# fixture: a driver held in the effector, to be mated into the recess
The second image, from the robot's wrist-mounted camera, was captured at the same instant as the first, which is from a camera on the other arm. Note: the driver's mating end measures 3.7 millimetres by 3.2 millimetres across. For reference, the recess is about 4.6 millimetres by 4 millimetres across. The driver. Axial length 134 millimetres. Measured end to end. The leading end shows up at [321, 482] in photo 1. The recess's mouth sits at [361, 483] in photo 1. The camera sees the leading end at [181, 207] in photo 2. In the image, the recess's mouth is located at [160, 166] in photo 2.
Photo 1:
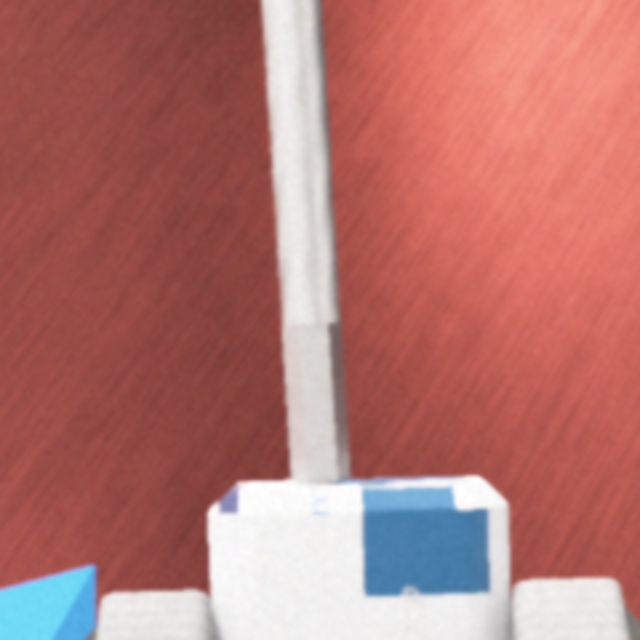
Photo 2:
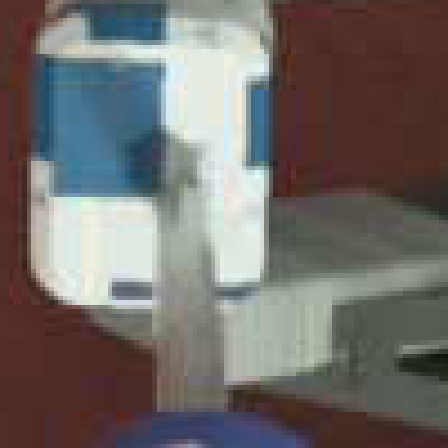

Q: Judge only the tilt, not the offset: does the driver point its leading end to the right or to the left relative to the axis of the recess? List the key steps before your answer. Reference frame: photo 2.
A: Leading end at [181, 207]
30 mm back along its center line: [189, 365]
If it were straight, that would be at [167, 349]
The difference has a component of 22.3 px to the right
At about 18.12 px/mm, that's 22.3 / 18.12 = 1.2 mm
Its tail end leans asin(1.2 / 30) = 2° that way, so its leading end points to the left
Answer: left

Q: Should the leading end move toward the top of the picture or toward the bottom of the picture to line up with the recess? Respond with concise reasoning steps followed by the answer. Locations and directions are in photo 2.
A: Leading end at [181, 207], recess at [160, 166]
Gap along the axis ≈ 0.2 mm
Pushed straight in, it lands at [181, 206]
Its miss has a component of 40.7 px toward the bottom of the picture
Scale that way ≈ 15.57 px/mm
Offset = 40.7 / 15.57 = 2.6 mm
Answer: up

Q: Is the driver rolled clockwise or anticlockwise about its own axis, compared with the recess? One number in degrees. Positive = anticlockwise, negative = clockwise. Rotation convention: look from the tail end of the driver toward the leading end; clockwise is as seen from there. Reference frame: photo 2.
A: +4

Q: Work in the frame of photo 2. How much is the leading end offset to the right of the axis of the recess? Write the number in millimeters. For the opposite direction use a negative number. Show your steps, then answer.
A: Leading end at [181, 207], recess at [160, 166]
Gap along the axis ≈ 0.2 mm
Pushed straight in, it lands at [181, 206]
Its miss has a component of 19.5 px to the right
Scale that way ≈ 15.94 px/mm
Offset = 19.5 / 15.94 = 1.2 mm
Answer: +1.2

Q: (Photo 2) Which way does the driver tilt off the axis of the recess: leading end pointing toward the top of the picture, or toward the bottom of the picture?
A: up

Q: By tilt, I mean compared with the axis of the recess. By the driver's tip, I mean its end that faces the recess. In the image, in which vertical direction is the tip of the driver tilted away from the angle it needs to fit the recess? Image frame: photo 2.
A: Up
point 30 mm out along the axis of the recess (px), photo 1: [347, 6]
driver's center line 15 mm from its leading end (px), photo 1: [306, 242]
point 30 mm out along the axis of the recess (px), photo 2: [143, 302]
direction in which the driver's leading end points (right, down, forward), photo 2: [-0.07, -0.42, 0.91]
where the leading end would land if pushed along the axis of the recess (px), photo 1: [321, 485]

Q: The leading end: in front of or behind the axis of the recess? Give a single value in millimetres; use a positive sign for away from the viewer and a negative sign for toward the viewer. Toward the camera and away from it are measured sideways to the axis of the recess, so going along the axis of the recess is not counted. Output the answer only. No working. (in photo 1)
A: -1.3

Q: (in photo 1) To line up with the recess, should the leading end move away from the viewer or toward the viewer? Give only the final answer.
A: away

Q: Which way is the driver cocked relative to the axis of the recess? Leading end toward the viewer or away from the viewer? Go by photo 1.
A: away

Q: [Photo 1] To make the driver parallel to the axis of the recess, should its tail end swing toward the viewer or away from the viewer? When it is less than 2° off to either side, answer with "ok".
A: away
